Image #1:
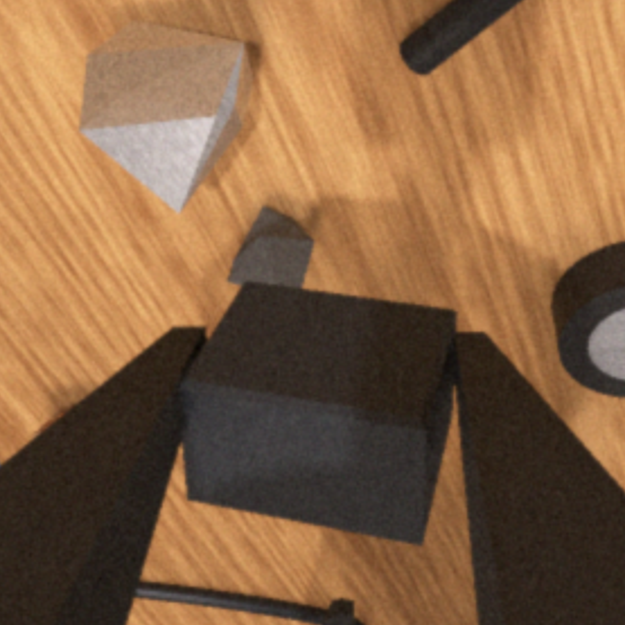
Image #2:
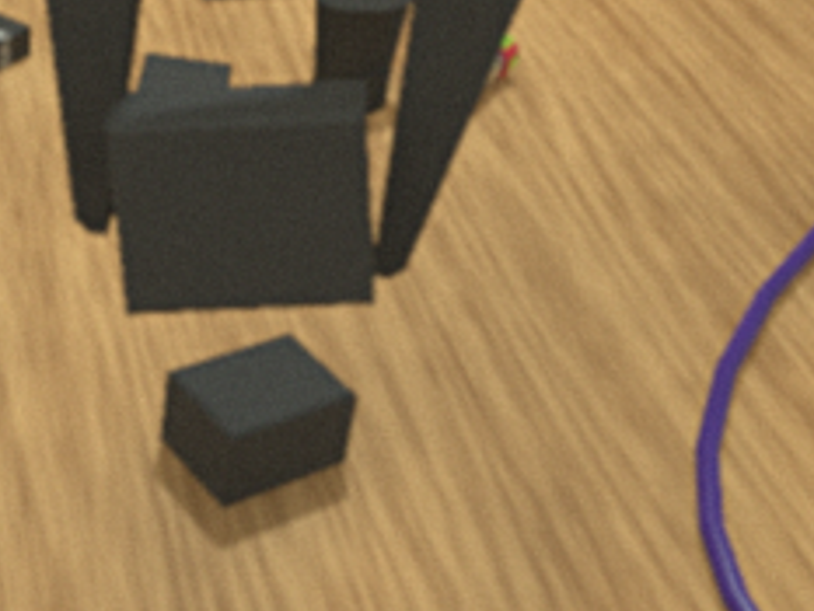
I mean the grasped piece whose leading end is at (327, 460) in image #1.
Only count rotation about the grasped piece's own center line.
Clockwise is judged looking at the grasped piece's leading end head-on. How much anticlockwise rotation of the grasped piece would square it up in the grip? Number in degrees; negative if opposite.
-12
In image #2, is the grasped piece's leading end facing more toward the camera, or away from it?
Toward
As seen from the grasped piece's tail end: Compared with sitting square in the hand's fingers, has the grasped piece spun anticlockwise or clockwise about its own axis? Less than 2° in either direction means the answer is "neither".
Clockwise
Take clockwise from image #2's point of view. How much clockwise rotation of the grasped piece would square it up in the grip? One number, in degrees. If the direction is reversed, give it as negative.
12
